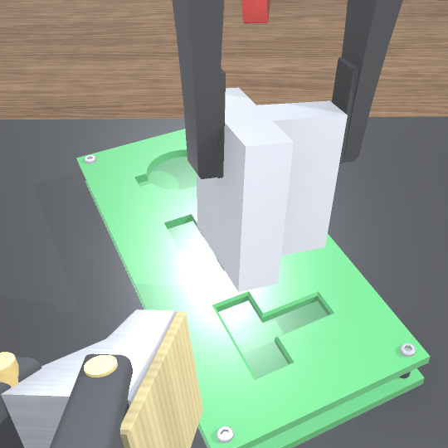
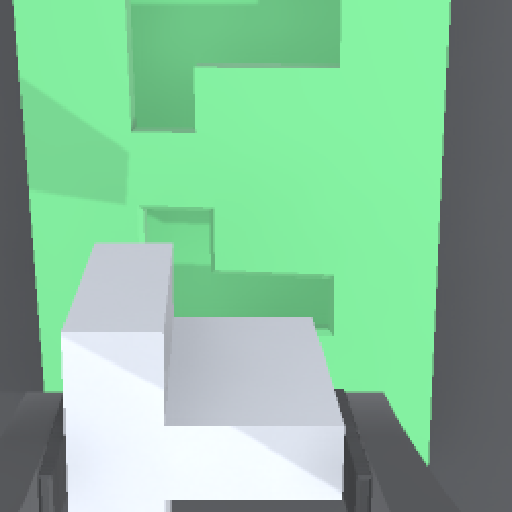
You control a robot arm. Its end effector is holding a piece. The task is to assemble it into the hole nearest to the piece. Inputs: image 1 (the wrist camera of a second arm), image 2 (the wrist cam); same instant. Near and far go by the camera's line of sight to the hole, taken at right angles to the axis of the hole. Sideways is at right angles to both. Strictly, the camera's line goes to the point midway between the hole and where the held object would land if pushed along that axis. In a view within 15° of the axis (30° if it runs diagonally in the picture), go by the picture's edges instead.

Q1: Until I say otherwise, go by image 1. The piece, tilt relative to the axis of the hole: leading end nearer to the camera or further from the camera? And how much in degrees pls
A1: Nearer, 7.5°
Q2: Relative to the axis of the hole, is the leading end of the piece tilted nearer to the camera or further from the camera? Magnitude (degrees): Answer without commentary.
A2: Nearer, 7.5°
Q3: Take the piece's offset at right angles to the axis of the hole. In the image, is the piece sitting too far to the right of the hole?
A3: No
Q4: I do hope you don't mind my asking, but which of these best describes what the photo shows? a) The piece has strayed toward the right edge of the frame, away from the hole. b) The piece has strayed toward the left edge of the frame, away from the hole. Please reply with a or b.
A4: b
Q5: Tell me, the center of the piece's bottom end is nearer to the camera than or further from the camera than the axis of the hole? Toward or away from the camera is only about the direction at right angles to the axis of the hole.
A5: Further
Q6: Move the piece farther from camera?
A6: No
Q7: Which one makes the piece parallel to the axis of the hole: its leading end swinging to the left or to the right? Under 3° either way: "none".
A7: Right
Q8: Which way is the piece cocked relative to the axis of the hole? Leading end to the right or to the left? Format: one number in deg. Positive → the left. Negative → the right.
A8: +8.5
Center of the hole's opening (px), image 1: [280, 320]
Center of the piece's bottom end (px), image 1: [269, 247]
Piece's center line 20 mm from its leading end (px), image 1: [274, 192]
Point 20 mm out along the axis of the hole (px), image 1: [277, 282]
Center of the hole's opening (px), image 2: [236, 301]
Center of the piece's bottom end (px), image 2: [204, 346]
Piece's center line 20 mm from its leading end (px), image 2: [204, 391]
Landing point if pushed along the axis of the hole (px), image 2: [235, 281]
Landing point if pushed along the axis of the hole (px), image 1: [275, 313]
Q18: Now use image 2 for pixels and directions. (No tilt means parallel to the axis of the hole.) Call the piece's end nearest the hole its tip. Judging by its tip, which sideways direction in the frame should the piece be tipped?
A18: Right
